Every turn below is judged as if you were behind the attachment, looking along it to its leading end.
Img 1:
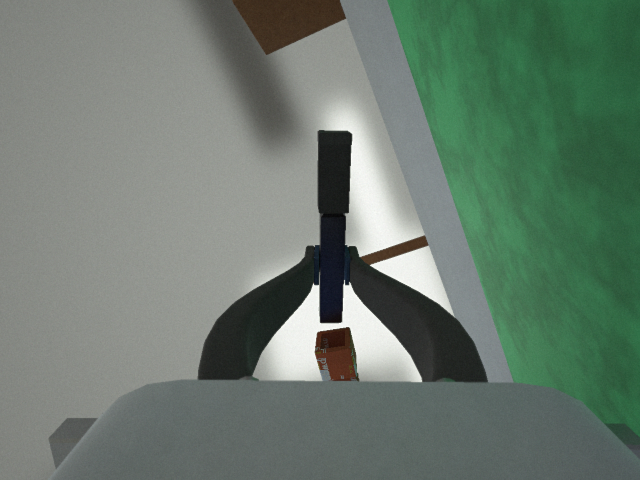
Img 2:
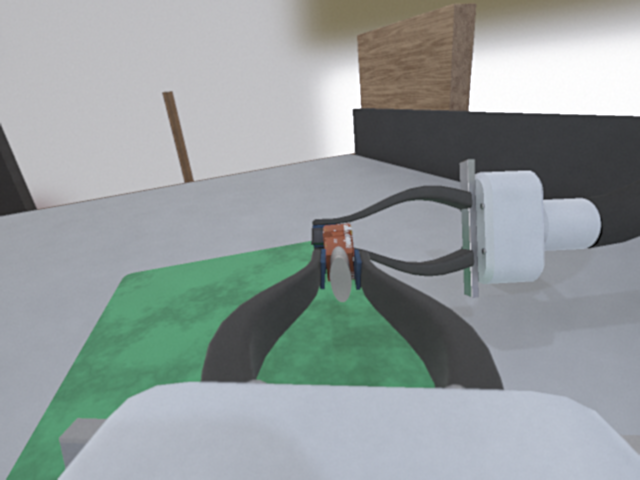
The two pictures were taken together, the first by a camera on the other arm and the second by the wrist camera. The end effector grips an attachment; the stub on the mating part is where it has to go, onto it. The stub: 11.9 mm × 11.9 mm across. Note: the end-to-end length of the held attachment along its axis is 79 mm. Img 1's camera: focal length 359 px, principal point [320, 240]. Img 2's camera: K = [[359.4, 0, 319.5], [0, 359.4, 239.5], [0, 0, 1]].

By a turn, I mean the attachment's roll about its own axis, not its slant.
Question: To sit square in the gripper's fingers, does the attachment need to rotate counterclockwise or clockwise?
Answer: clockwise
